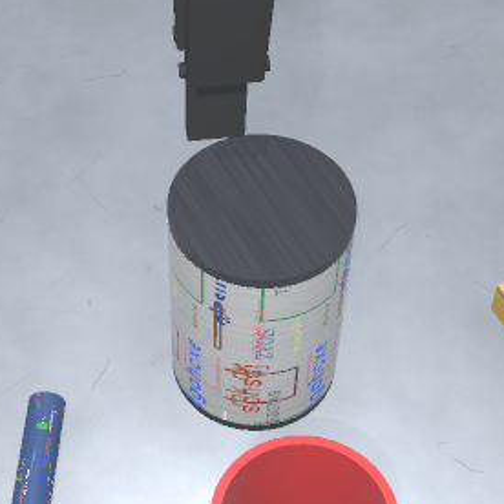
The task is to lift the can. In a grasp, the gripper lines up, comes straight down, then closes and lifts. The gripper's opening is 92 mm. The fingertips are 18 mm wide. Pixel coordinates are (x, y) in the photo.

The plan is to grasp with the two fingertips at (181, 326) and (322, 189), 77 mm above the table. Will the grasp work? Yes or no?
Yes
